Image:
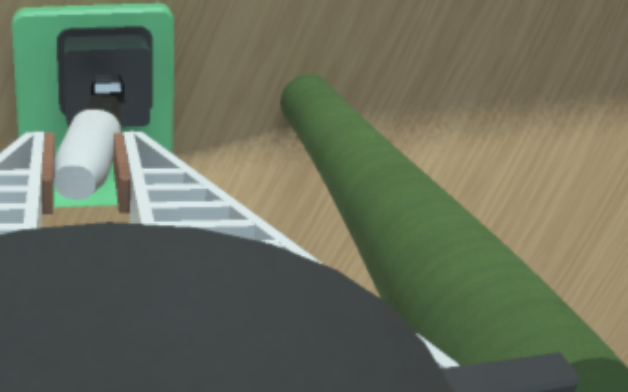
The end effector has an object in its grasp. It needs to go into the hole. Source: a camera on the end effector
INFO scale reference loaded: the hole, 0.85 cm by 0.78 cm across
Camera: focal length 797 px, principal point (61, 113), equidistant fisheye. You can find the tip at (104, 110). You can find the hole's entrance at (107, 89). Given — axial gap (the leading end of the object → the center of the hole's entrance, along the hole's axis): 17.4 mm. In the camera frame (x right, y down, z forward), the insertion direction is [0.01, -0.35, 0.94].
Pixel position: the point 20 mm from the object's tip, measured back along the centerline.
(90, 144)
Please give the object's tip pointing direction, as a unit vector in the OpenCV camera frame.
[0.19, -0.36, 0.91]
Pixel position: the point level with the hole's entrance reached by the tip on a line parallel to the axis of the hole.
(101, 86)
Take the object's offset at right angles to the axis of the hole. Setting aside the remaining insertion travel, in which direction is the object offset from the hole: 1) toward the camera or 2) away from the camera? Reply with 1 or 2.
1
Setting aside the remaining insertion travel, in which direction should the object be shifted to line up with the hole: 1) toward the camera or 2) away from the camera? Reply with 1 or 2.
2
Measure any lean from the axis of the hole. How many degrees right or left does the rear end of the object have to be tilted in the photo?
11° right.
